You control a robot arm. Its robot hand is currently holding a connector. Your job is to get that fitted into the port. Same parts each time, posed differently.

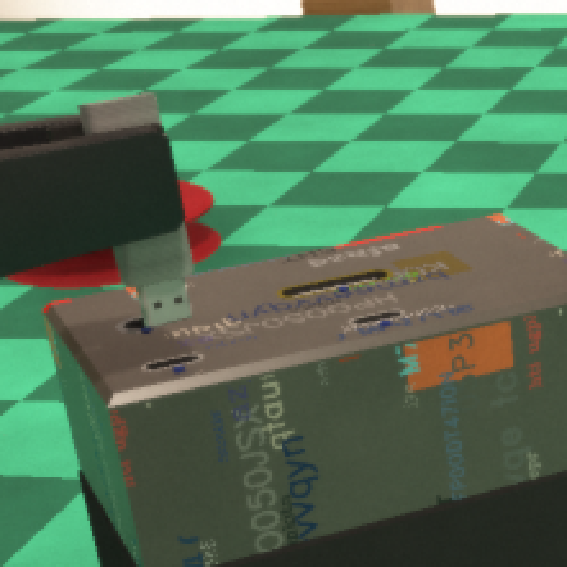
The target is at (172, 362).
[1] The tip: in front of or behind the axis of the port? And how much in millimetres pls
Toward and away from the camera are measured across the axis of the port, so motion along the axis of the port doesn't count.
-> 4 mm in front

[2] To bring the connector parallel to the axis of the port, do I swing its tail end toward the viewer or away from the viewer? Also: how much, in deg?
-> 9° toward

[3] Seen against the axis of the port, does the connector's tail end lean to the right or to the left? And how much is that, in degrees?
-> 2° left

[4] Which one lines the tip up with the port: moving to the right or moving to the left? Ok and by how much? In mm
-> 1 mm left

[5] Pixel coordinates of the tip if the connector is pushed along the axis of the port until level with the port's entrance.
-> (179, 369)

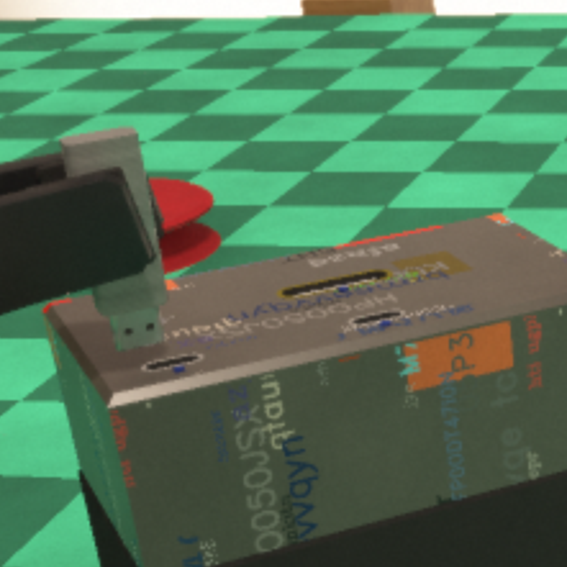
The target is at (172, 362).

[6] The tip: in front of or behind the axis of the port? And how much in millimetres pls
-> 3 mm behind

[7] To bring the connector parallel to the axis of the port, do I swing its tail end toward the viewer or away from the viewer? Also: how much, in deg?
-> 3° away

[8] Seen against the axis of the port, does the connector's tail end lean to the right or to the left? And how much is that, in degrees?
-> 0°

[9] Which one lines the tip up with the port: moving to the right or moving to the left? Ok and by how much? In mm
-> 5 mm right

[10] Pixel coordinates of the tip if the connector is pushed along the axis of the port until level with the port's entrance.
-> (144, 361)

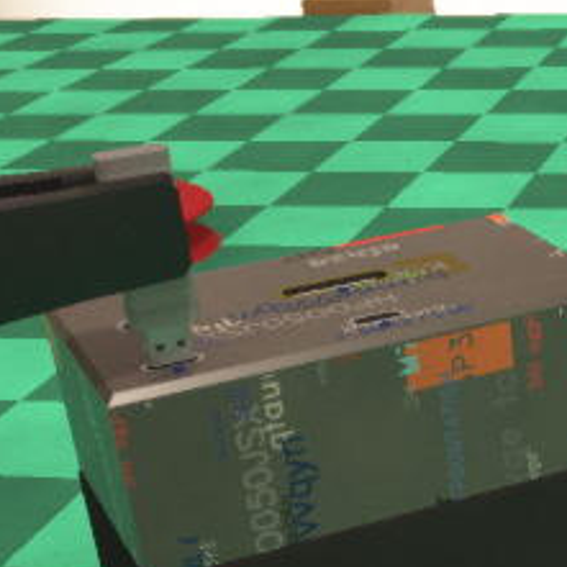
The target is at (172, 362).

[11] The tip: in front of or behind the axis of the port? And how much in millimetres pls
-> 0 mm

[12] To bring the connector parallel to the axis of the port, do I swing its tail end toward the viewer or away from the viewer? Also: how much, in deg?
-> 0°

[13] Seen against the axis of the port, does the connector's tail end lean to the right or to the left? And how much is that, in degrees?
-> 0°

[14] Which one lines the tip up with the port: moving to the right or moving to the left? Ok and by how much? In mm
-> 0 mm

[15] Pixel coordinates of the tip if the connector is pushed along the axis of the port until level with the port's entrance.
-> (172, 362)

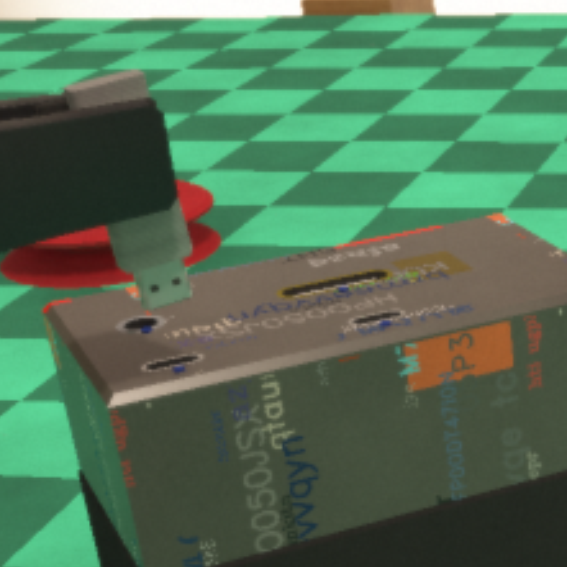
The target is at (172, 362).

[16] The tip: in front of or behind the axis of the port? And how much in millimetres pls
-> 8 mm in front

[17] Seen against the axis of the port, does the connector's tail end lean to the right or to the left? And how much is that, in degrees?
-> 5° left

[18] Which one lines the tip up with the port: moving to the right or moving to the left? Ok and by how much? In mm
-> 1 mm left

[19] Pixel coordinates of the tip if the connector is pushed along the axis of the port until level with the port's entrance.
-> (183, 378)

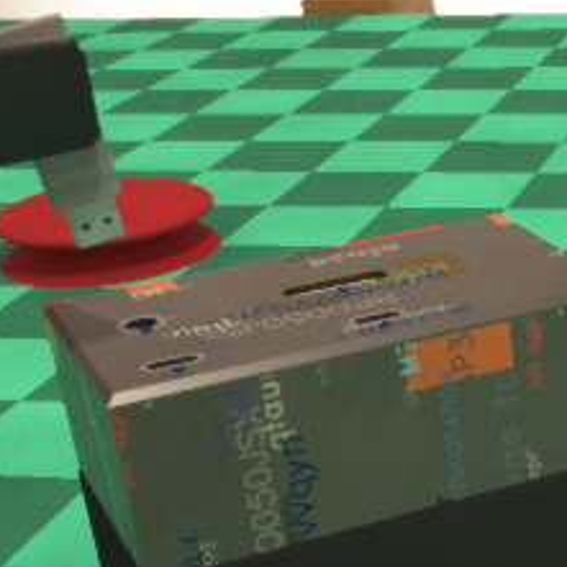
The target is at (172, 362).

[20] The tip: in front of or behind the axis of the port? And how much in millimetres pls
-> 9 mm behind

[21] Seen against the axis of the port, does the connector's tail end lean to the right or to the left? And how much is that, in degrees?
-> 7° left

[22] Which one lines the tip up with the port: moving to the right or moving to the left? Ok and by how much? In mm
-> 7 mm right

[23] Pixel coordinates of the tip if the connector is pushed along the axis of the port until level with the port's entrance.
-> (125, 351)

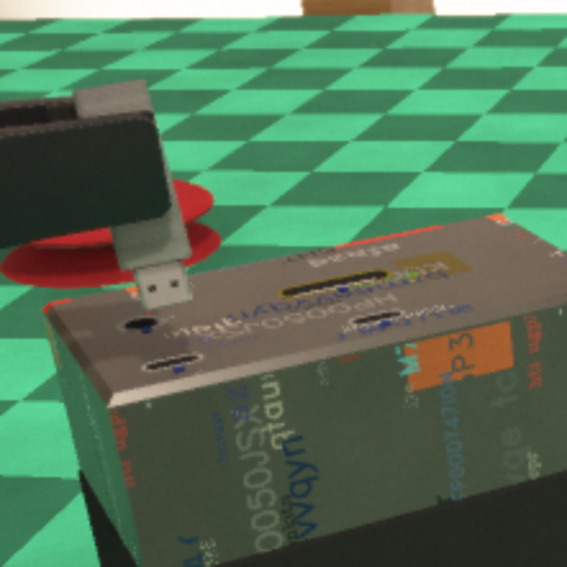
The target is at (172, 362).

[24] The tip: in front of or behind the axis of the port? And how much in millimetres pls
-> 1 mm in front

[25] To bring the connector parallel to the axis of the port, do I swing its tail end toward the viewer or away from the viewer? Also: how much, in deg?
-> 18° toward

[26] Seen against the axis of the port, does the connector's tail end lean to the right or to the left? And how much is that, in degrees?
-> 4° left

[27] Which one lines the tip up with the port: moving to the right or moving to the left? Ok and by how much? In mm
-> 1 mm left

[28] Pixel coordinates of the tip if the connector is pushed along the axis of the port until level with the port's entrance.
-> (180, 363)

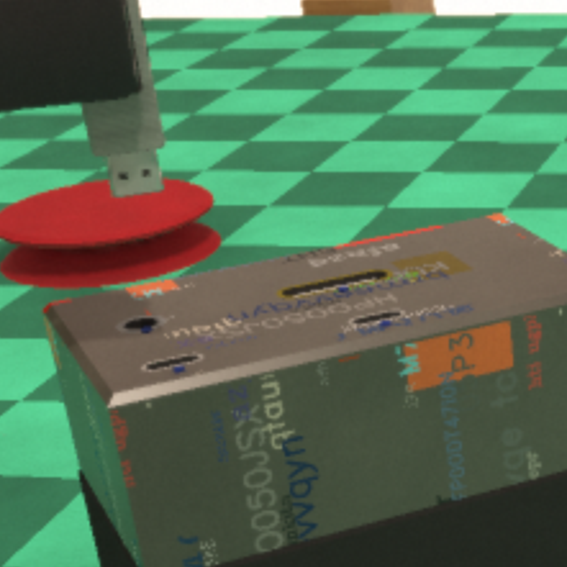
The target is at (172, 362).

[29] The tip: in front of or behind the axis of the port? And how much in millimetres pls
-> 5 mm behind

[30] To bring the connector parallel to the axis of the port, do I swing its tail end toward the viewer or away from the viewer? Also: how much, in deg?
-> 3° toward

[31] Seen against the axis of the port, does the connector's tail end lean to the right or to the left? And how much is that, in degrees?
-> 1° left

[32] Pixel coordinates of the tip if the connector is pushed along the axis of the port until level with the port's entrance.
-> (170, 353)

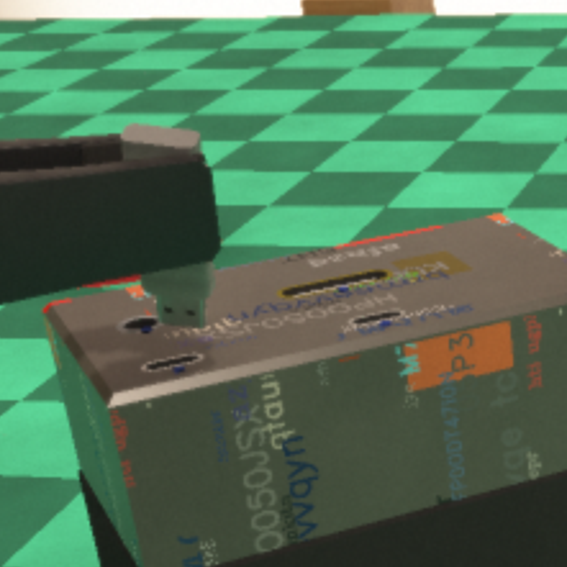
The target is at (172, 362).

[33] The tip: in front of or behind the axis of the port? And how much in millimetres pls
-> 3 mm behind

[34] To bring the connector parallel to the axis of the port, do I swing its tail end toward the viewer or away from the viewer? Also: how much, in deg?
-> 18° away

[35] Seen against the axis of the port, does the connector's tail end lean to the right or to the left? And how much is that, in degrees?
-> 3° right

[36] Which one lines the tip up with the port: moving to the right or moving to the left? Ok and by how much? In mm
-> 3 mm left

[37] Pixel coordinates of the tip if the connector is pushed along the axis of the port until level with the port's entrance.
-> (189, 352)
